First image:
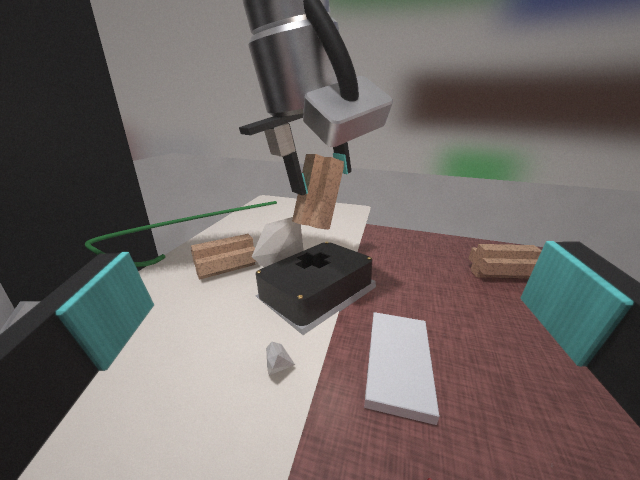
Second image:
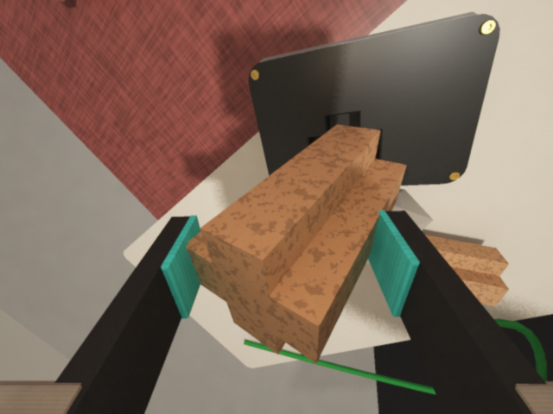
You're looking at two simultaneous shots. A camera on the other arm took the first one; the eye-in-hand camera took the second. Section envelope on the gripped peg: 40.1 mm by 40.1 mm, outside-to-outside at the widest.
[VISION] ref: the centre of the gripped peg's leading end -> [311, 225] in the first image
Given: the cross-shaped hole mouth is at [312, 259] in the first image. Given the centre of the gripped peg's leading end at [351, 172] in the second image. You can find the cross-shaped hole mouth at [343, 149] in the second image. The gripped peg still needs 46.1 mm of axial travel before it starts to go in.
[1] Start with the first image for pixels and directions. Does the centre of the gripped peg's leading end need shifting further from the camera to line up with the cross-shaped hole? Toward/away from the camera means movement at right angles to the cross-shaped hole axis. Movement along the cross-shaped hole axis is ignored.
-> Yes
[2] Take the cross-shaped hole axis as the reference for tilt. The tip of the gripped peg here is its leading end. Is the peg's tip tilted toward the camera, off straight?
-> Yes.
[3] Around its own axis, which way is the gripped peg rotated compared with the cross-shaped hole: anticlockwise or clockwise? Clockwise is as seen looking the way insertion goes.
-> Clockwise
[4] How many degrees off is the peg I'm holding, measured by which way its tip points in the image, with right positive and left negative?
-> -15°
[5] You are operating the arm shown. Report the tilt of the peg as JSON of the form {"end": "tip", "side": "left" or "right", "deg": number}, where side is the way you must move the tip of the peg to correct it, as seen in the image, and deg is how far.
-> {"end": "tip", "side": "right", "deg": 15}
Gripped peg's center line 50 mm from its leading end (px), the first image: [321, 179]
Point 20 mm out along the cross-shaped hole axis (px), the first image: [311, 244]
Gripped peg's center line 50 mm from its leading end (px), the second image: [291, 244]
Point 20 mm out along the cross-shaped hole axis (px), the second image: [342, 162]
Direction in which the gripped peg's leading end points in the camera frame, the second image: [0.57, -0.53, 0.63]
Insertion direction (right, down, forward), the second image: [0.25, -0.55, 0.80]
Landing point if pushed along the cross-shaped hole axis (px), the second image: [351, 138]
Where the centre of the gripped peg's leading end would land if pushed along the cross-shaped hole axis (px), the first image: [313, 262]
